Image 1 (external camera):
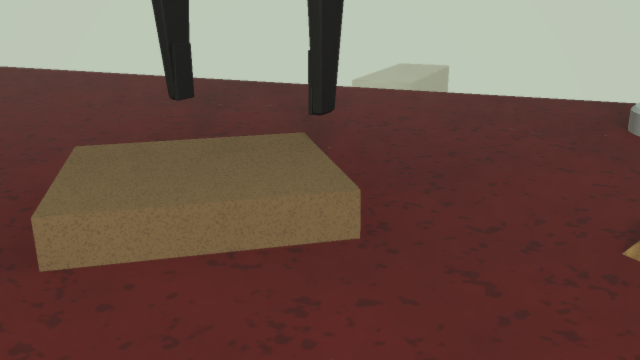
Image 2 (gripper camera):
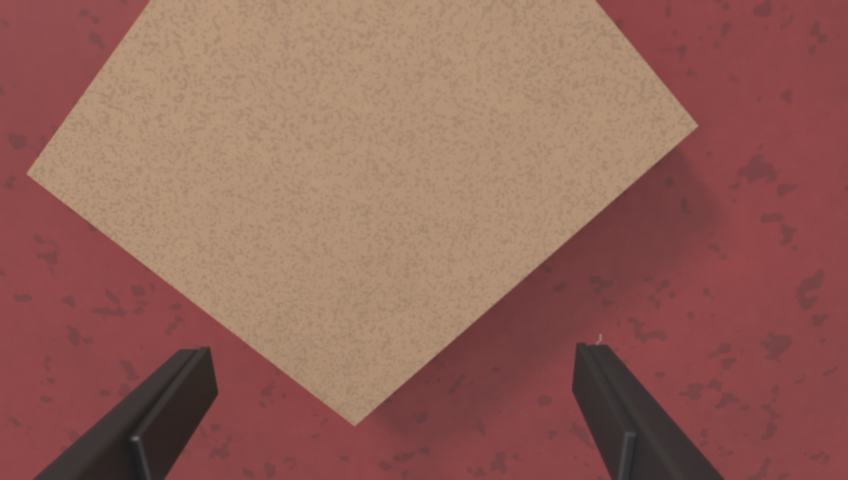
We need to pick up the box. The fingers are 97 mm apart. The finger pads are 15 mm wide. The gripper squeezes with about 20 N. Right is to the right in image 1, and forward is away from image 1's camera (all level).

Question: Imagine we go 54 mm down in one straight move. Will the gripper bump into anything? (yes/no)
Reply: yes
